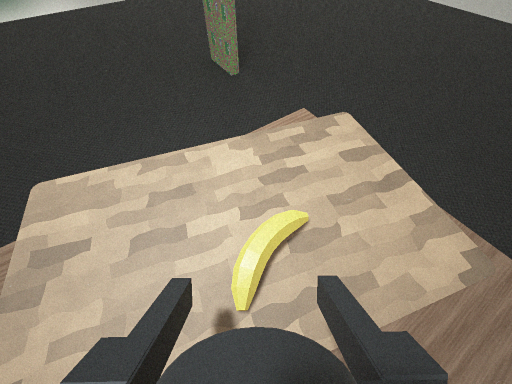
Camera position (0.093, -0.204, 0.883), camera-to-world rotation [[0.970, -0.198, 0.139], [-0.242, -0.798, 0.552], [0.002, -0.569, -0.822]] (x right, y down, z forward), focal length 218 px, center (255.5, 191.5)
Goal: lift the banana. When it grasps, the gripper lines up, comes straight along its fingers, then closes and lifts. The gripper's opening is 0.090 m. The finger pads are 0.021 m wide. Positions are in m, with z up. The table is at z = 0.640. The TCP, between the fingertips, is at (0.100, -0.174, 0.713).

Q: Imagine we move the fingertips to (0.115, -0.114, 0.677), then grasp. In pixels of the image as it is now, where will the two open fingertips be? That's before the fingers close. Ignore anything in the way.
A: (210, 233) and (299, 231)

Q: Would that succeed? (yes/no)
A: no

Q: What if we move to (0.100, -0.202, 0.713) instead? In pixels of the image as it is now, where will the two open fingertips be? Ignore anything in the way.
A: (195, 337) and (334, 334)

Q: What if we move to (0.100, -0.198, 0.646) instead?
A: (212, 333) and (310, 331)

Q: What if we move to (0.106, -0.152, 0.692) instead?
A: (202, 267) and (307, 265)

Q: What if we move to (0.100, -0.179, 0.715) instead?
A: (192, 299) and (320, 297)
